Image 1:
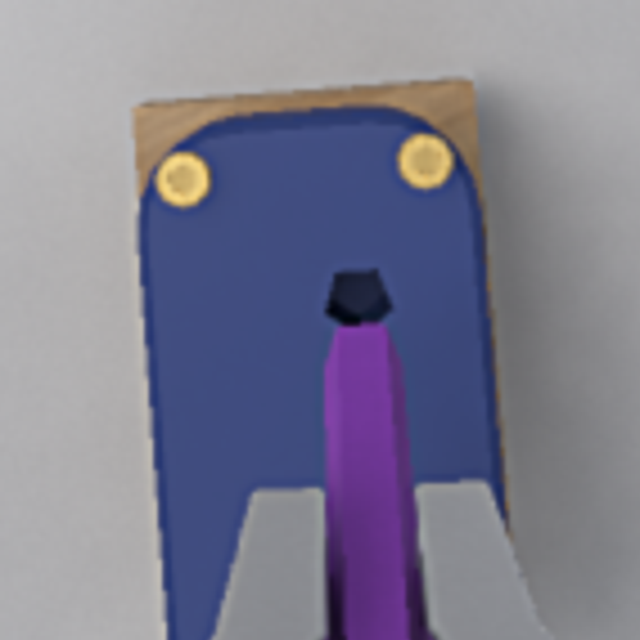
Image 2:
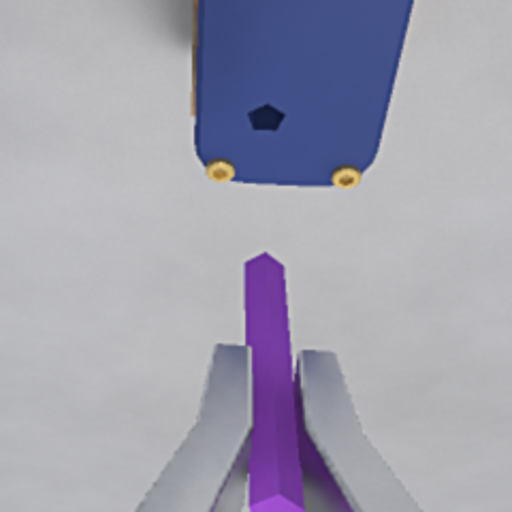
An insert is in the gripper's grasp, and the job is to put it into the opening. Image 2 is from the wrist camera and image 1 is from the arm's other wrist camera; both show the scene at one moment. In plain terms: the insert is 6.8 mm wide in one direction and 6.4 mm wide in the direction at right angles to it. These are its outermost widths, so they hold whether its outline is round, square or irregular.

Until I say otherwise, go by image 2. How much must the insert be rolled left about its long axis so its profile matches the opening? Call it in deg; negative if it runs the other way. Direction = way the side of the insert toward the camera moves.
1.6
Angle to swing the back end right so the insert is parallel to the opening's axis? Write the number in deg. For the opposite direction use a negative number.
-2.1
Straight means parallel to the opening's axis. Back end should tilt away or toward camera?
away
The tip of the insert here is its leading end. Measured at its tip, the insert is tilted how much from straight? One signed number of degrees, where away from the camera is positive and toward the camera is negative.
+20.0°
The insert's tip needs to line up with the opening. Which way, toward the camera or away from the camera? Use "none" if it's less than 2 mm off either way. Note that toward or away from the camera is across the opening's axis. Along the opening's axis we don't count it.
none
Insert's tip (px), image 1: (363, 355)
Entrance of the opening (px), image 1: (358, 300)
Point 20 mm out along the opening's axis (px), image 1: (360, 328)
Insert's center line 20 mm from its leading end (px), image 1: (369, 481)
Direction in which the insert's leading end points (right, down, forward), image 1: [0.01, -0.30, 0.95]
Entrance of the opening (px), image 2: (266, 118)
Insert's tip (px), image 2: (263, 269)
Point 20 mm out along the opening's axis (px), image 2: (264, 197)
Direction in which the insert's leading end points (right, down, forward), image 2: [0.05, -0.55, 0.83]
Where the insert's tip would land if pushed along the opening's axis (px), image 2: (266, 118)
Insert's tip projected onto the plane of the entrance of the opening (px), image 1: (358, 300)
